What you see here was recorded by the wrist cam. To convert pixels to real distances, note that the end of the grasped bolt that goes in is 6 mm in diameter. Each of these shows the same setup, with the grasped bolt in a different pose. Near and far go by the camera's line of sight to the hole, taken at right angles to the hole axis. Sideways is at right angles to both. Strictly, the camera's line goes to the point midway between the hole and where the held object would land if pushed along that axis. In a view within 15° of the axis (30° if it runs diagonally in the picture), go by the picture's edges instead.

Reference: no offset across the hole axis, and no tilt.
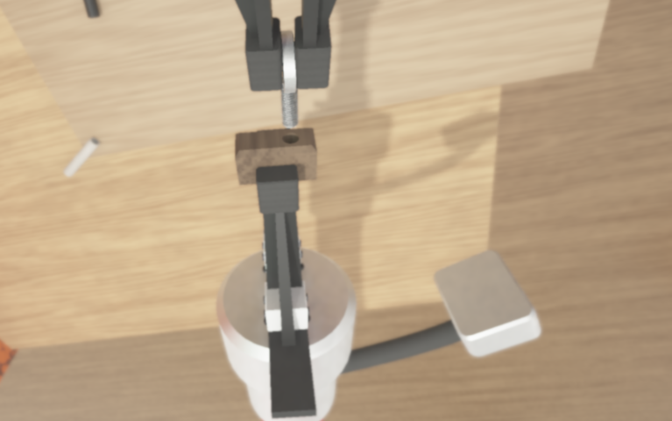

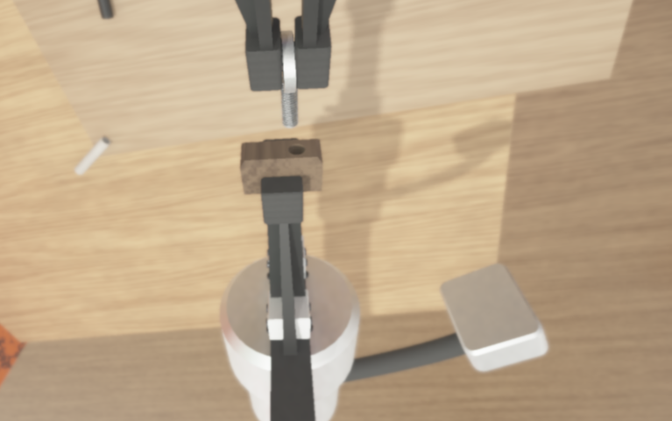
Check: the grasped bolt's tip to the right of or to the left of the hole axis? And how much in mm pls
Left, 2.1 mm
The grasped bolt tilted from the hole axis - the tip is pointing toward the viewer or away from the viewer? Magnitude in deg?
0°
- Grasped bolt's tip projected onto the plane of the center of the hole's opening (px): (290, 142)

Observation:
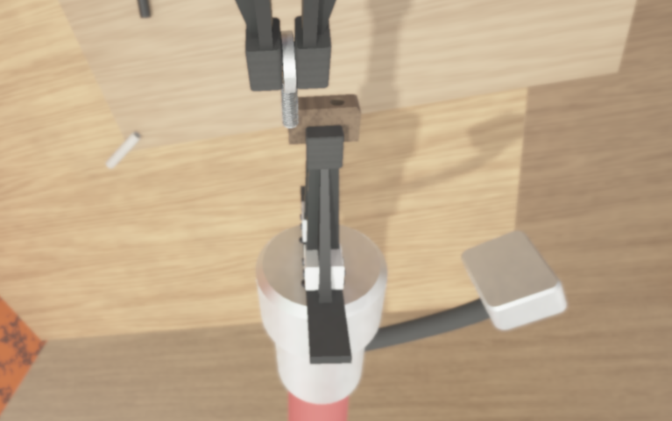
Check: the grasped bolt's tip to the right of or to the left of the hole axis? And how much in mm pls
Left, 18.2 mm
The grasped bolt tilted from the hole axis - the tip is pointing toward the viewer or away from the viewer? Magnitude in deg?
Away, 3°
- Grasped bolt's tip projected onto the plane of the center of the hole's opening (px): (291, 143)

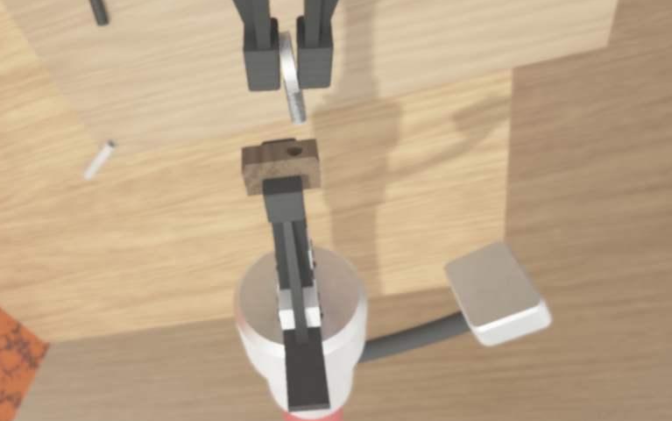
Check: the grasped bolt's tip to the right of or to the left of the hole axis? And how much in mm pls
Right, 2.9 mm
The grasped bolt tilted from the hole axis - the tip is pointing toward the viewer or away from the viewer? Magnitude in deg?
Away, 2°
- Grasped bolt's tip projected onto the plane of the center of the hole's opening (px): (301, 149)

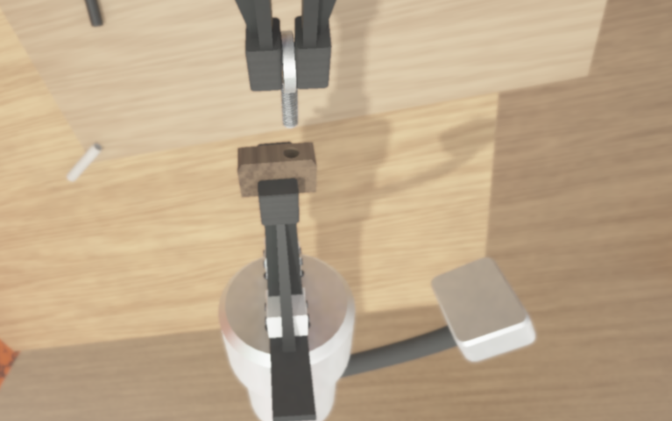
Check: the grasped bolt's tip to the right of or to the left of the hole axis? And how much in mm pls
0.0 mm
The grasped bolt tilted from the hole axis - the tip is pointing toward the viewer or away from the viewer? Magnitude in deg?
0°
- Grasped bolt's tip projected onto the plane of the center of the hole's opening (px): (291, 152)

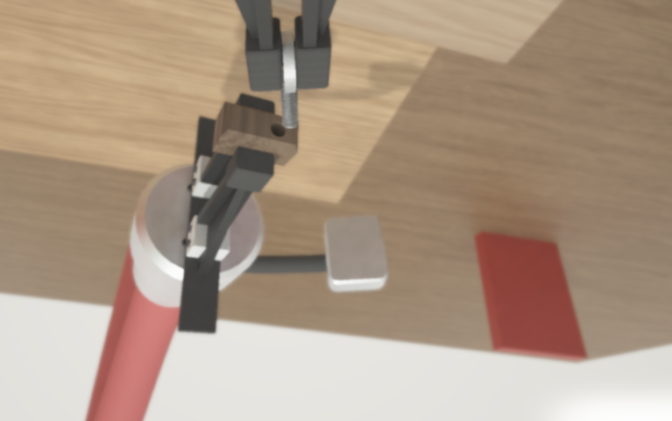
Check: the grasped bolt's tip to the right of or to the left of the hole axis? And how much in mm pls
Right, 2.0 mm
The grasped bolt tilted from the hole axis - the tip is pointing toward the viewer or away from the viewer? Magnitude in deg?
Toward, 7°
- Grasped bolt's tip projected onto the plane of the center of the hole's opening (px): (280, 134)

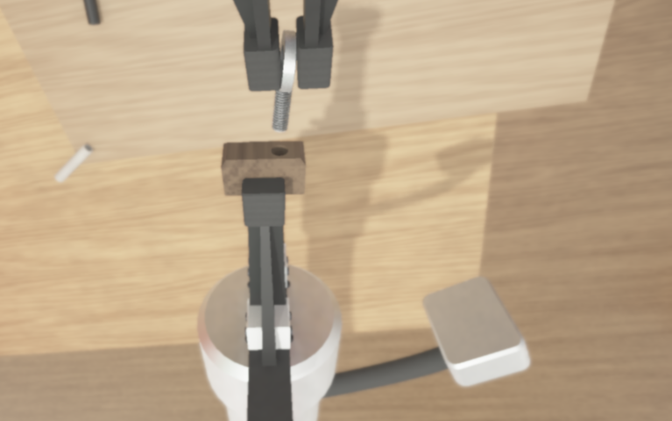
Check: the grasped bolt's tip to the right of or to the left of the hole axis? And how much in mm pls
0.0 mm
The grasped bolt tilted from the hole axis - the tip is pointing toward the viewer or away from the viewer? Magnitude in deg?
Toward, 6°
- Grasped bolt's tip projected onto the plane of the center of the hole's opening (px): (279, 145)
